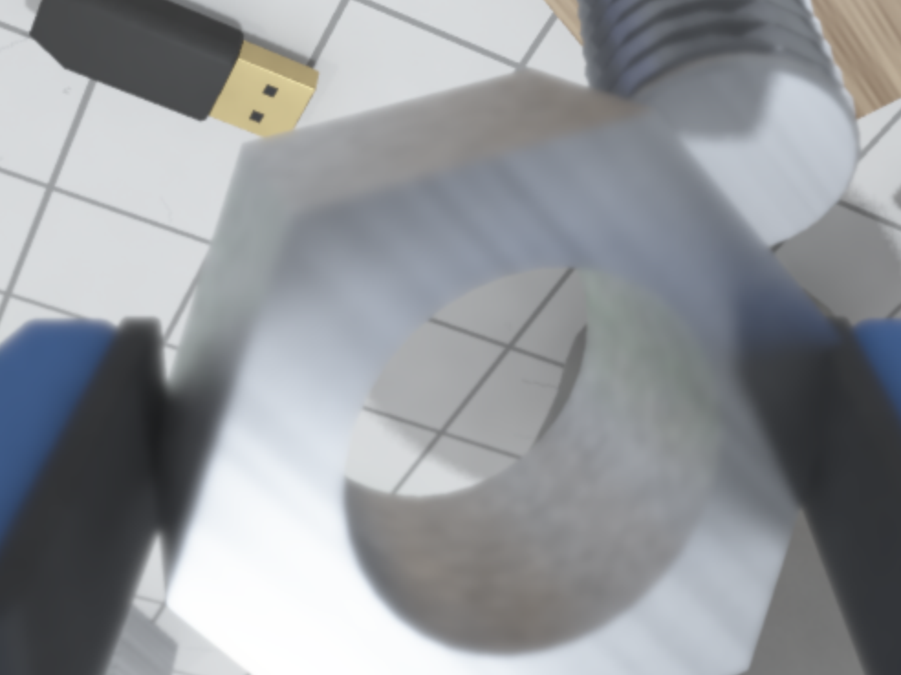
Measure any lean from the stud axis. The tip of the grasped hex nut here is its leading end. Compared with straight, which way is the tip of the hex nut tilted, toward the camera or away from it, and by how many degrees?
Away from the camera, 26°
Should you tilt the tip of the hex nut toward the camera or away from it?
toward
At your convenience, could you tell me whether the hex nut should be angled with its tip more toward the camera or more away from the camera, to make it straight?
Toward
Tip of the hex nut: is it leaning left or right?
Left.
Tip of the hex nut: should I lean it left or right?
Right.
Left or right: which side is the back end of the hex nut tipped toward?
Right
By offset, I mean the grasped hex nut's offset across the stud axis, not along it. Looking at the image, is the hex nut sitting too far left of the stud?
Yes
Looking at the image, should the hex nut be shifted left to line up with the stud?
No
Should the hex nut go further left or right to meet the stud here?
right
